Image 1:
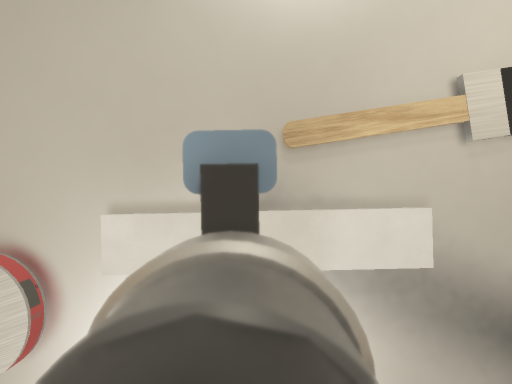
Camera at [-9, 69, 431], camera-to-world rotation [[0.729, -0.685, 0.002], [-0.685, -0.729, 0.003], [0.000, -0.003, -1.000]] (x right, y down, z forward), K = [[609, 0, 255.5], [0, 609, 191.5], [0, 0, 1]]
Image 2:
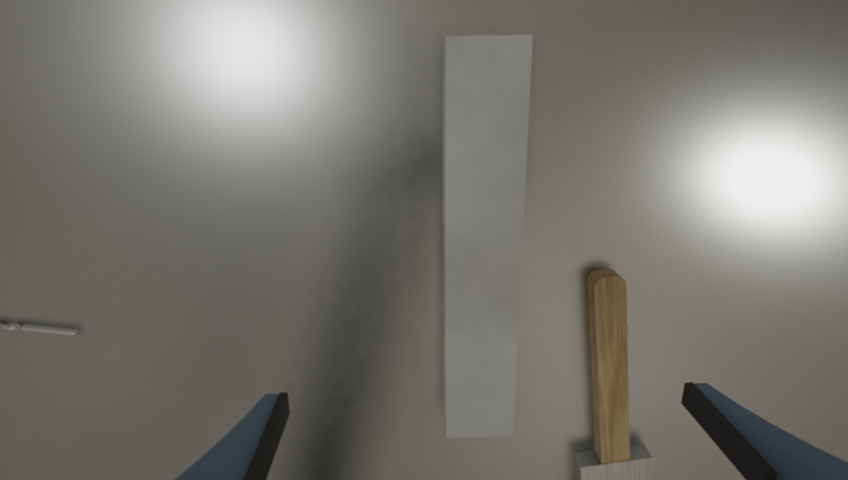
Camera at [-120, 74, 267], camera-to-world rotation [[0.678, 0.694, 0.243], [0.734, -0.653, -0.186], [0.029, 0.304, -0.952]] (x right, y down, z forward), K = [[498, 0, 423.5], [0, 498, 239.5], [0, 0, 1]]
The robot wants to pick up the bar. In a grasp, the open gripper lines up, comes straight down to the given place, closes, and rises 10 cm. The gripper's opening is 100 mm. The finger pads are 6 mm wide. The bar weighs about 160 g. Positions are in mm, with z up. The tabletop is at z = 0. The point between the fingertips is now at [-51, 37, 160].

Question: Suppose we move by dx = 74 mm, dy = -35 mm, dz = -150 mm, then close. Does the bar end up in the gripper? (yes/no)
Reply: yes

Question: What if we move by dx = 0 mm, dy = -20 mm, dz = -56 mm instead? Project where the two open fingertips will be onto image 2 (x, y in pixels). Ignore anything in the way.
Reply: [286, 340] and [557, 334]
